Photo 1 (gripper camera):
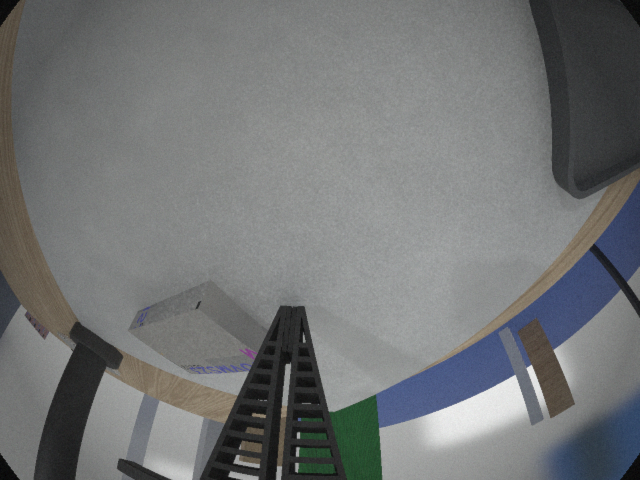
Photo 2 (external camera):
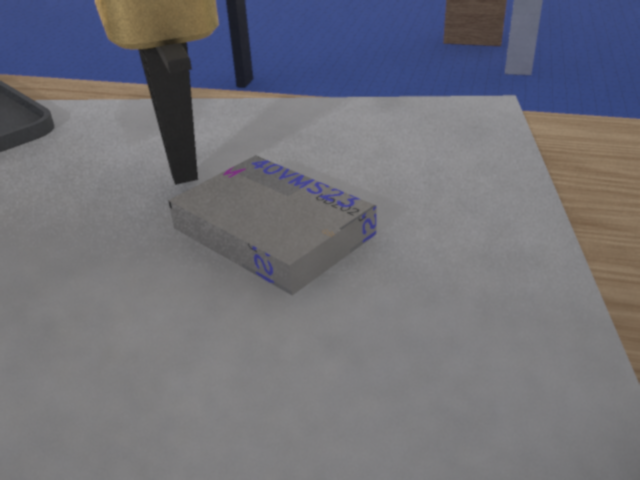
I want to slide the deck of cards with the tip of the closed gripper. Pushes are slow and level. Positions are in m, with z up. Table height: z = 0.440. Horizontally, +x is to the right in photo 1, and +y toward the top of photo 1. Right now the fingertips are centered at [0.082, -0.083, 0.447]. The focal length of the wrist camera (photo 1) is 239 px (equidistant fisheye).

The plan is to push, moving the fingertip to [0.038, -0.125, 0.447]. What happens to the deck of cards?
It slides, and turns clockwise by about 20° (seen from above).

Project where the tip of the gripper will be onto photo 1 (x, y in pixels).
[234, 346]

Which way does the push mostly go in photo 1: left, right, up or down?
left

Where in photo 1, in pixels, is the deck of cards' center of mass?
[197, 339]

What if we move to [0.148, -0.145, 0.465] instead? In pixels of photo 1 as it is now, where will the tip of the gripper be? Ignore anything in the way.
[397, 384]

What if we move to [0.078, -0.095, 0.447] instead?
[288, 326]
